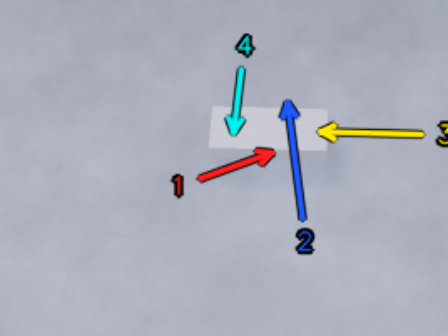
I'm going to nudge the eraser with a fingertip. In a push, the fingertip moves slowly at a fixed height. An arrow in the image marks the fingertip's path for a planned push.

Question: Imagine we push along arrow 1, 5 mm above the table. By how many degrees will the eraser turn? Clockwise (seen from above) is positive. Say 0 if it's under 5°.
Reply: 0
